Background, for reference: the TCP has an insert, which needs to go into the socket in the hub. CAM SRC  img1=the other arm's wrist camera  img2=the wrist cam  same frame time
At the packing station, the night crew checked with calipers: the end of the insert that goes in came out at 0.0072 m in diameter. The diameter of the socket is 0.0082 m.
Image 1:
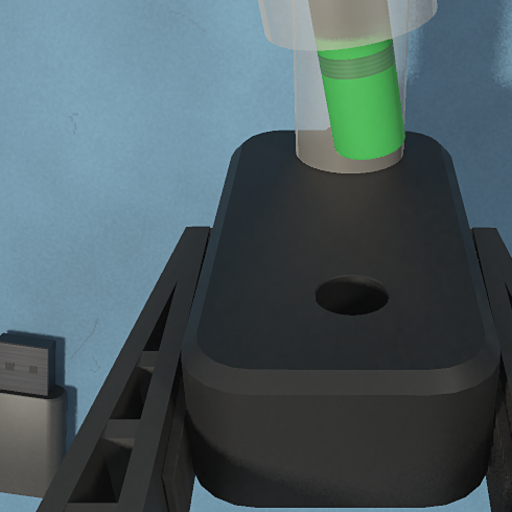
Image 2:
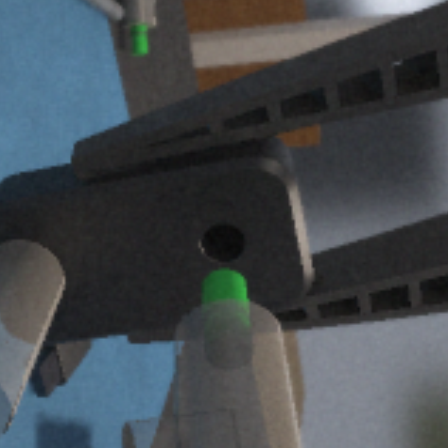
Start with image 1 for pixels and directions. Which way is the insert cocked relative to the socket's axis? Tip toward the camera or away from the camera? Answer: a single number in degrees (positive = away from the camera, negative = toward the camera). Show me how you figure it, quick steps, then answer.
If it were straight, the insert would be seen about 67° from end-on
It's seen about 65° from end-on
Its tail end leans 67 - 65 = 2° toward the camera, so its tip points away from the camera
Answer: 2
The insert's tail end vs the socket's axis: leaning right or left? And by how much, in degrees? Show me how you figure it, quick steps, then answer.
Tip at (370, 144)
10 mm back along its center line: (355, 48)
If it were straight, that would be at (372, 45)
The difference has a component of 16.9 px left
At about 10.6 px/mm, that's 16.9 / 10.6 = 1.6 mm
Its tail end leans asin(1.6 / 10) = 9° that way, so its tip points right
Answer: 9° left
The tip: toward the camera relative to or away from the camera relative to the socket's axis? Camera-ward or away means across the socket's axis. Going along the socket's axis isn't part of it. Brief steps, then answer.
Image 1: tip at (370, 144), socket at (352, 294)
Image 2: tip at (223, 285), socket at (223, 243)
Let g be the gap along the axis, d the offset away from image 1's camera, and s the offset to the right in image 1
s ≈ 1.7 mm
In image 1 it looks 15.0 mm out along the axis: 0.84 g + 0.54 d - 0.01 s = 15.0
In image 2 it looks 0.4 mm across the axis (right is positive): -0.97 d - 0.22 s = 0.4
Solving: g = 18.4 mm, d = -0.8 mm
Answer: Toward
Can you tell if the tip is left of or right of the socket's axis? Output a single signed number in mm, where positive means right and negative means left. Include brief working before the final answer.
Tip at (370, 144), socket at (352, 294)
Gap along the axis ≈ 18.3 mm
Pushed straight in, it lands at (367, 298)
Its miss has a component of 15.1 px right
Scale that way ≈ 9.02 px/mm
Offset = 15.1 / 9.02 = 1.7 mm
Answer: 1.7
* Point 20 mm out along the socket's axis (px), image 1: (353, 125)
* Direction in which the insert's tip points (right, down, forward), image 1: [0.15, 0.83, 0.53]
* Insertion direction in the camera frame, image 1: [-0.01, 0.86, 0.51]
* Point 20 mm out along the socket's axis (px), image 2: (220, 300)
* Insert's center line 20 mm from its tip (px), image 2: (231, 373)
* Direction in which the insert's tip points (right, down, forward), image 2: [-0.11, -0.47, 0.88]
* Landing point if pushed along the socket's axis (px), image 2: (225, 235)
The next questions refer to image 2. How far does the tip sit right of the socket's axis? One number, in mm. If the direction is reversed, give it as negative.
0.4
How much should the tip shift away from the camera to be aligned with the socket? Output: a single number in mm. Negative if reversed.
1.8
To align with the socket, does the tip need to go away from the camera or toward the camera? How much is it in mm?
1.8 mm away
